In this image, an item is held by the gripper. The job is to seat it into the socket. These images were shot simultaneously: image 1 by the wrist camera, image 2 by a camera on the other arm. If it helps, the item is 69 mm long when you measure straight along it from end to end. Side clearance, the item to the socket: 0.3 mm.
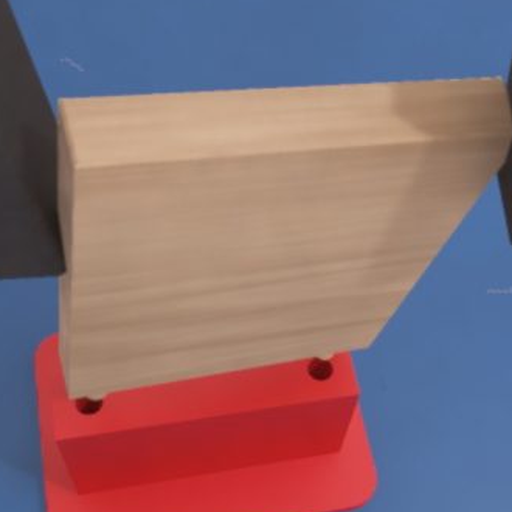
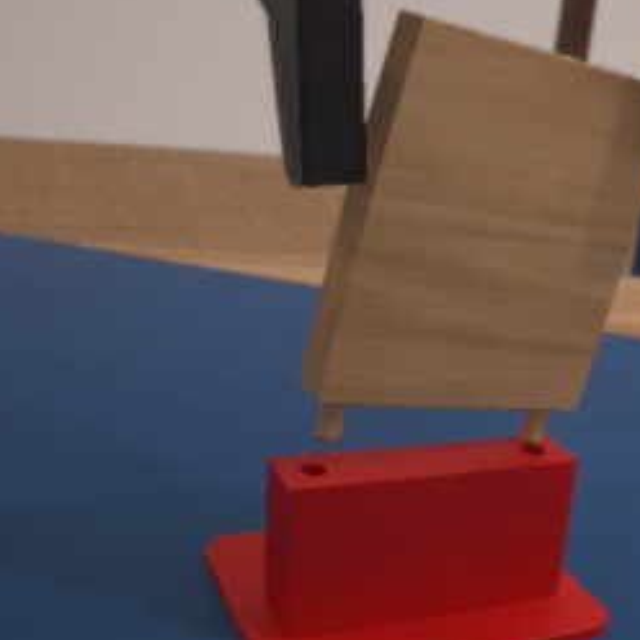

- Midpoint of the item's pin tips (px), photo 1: [214, 369]
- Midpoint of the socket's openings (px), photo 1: [207, 385]
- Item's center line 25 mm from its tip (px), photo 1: [240, 303]
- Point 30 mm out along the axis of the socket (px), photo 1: [207, 297]
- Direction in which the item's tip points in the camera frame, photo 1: [-0.28, 0.39, 0.88]
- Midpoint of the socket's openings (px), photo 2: [427, 459]
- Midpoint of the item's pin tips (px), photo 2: [433, 439]
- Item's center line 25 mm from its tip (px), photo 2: [472, 306]
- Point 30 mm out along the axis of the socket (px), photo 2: [445, 293]
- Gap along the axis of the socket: 3 mm
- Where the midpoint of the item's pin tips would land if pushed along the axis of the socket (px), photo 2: [431, 455]
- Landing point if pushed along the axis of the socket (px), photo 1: [214, 377]

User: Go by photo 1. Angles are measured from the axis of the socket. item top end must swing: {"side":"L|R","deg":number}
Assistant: {"side":"L","deg":8.7}

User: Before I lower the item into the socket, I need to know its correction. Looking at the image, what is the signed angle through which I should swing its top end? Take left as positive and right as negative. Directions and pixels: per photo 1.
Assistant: 8.7°

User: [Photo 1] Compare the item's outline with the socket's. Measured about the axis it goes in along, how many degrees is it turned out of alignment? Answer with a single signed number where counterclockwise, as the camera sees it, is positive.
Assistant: +5.5 degrees

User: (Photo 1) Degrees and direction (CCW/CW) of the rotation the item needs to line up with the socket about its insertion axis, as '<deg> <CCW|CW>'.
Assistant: 5.5 CW

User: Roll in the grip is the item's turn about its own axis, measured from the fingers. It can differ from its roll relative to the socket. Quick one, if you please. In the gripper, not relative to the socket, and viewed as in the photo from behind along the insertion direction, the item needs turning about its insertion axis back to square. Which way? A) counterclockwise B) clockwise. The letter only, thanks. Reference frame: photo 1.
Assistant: B

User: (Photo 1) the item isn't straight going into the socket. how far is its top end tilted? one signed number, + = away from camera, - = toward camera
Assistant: -3.1°

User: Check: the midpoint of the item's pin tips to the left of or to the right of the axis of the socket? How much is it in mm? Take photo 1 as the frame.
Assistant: Right, 1 mm

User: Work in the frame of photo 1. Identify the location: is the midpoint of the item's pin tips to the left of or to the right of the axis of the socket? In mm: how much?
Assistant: Right, 1 mm

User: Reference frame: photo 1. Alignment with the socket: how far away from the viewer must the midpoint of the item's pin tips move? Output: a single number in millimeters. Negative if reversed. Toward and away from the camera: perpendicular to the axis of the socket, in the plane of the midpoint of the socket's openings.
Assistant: -2

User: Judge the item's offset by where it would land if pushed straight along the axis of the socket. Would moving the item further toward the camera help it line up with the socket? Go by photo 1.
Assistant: Yes
